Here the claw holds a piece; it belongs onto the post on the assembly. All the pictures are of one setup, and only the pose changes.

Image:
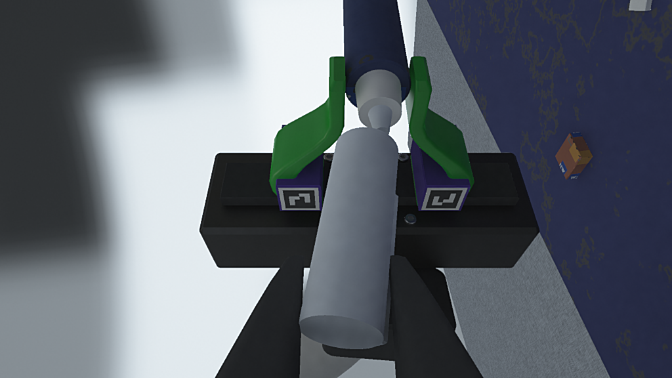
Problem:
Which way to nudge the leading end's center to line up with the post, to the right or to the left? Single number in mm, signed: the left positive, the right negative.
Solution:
-4.8

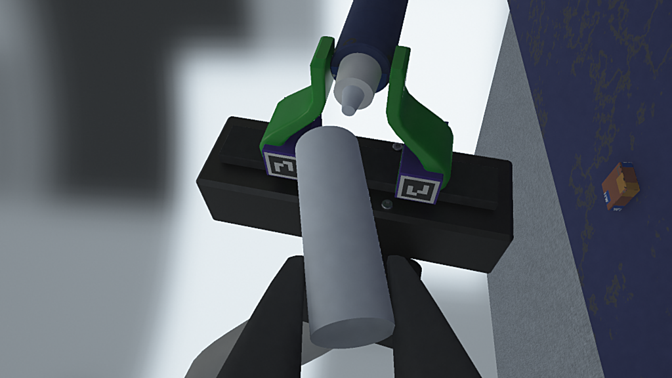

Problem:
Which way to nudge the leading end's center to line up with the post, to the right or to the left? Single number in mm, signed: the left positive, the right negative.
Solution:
-2.9

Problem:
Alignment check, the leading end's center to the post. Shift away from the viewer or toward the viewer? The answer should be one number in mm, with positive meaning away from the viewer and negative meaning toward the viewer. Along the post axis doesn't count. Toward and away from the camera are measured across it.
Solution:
+2.1

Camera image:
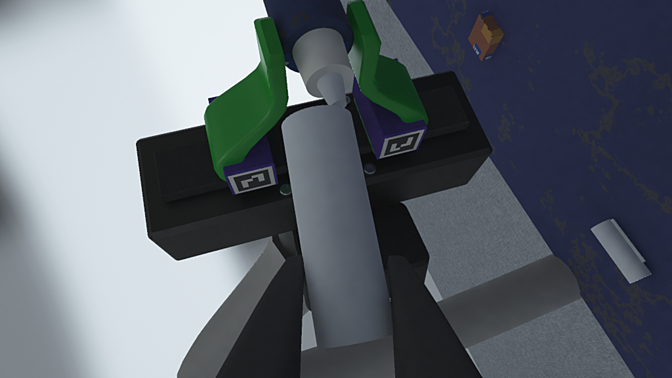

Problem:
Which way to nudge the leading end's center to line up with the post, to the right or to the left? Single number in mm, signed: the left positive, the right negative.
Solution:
-6.8

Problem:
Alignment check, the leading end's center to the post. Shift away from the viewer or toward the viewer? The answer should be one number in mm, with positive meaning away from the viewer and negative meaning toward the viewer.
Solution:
+1.9

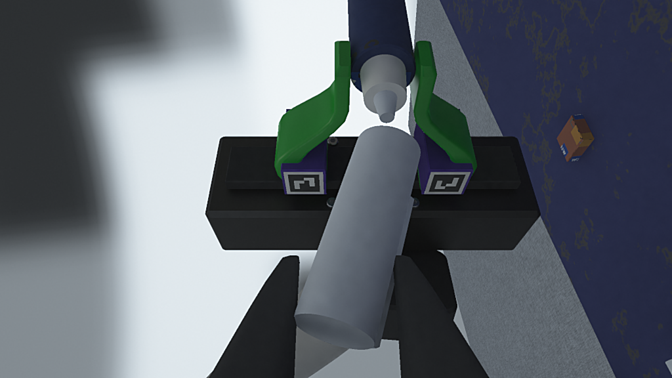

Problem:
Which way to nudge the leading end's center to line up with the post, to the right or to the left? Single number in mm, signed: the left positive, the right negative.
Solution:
-0.4

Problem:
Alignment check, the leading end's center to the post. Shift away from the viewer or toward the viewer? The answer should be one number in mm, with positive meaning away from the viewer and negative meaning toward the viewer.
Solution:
+0.4

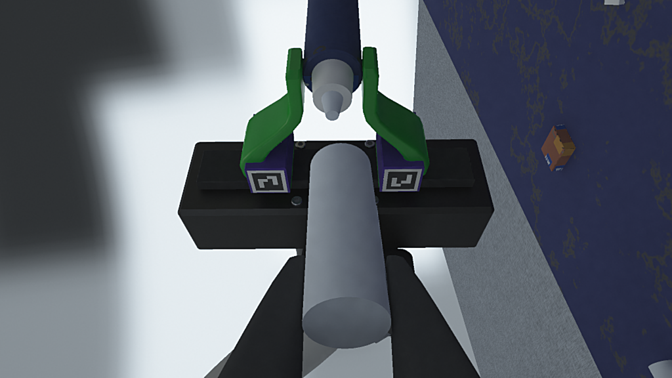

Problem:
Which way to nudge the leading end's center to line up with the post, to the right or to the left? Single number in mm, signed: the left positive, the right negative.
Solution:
+2.6

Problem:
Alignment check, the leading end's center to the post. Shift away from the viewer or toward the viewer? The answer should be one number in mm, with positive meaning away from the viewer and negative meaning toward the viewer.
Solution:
-2.1

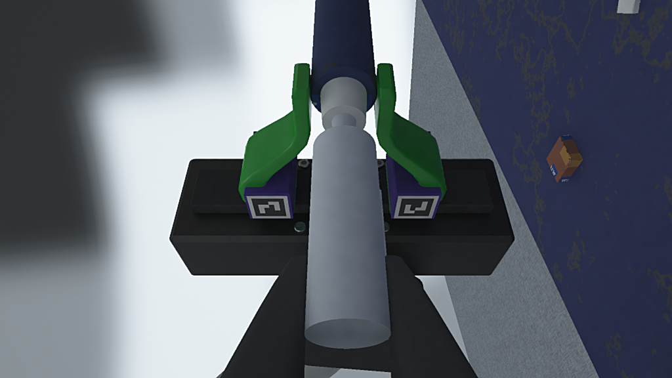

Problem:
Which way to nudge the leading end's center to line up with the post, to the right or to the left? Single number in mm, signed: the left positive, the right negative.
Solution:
0.0

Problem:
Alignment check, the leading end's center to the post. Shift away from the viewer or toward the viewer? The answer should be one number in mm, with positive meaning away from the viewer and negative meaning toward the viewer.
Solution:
0.0

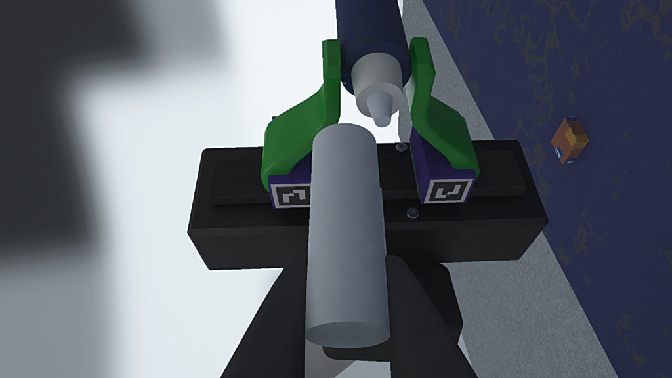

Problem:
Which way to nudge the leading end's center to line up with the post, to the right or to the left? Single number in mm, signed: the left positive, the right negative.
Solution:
-11.4

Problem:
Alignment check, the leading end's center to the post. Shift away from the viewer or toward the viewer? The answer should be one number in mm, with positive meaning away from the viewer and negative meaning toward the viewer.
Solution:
-7.1

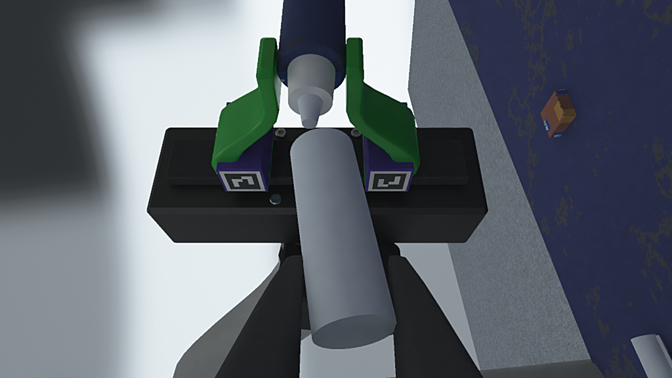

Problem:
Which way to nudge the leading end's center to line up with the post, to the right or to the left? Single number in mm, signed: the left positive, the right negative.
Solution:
+3.8

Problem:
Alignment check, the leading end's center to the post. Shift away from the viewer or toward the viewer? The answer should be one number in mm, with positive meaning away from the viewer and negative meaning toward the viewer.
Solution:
-4.4
